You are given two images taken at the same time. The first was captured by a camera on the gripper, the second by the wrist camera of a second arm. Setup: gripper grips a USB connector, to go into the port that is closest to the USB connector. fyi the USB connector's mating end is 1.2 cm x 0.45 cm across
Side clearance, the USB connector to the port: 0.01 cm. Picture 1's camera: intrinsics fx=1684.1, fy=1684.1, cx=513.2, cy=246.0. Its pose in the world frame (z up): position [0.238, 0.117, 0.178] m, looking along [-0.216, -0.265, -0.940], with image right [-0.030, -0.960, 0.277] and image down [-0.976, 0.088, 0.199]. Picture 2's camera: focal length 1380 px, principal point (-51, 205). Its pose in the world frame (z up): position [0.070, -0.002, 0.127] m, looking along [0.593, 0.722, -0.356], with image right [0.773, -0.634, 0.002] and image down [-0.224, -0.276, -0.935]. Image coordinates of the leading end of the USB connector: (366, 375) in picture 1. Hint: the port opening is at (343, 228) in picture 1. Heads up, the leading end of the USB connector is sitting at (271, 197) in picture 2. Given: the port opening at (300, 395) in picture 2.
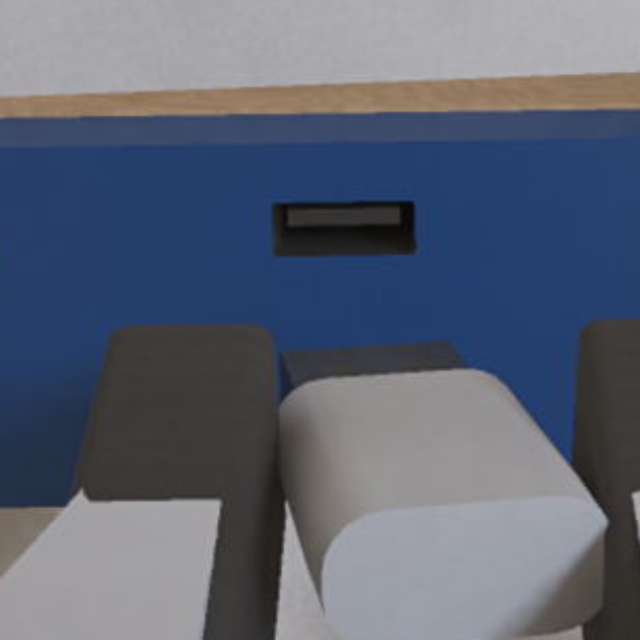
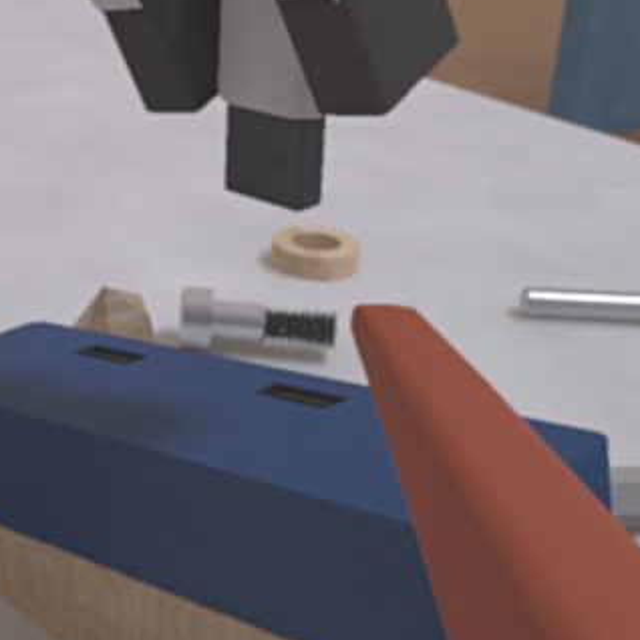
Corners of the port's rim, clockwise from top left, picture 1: (270, 202), (415, 200), (416, 254), (272, 257)
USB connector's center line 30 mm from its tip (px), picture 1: (452, 536)
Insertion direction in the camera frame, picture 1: [-0.05, -0.21, 0.98]
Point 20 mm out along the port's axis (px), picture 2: (285, 248)
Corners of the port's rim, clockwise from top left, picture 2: (252, 392), (275, 382), (349, 398), (326, 409)
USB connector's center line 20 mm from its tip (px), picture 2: (278, 40)
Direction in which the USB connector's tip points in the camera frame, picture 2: [0.03, 0.94, 0.33]
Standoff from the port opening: 28 mm
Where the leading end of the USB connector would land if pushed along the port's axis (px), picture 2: (292, 410)
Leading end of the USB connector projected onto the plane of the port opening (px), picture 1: (376, 283)
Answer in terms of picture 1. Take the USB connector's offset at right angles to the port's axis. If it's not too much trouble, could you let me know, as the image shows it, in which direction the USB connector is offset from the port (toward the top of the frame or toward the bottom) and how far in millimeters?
Toward the bottom of the frame, 5 mm
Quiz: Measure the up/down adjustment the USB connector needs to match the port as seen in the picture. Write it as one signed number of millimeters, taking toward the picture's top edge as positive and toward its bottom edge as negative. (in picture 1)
+5 mm
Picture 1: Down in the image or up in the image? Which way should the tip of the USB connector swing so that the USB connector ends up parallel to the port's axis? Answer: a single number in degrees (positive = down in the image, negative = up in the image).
0
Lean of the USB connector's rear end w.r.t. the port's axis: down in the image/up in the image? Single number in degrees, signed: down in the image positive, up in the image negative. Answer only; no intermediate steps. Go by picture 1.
0
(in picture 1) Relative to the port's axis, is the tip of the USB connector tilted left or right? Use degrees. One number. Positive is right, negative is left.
-11
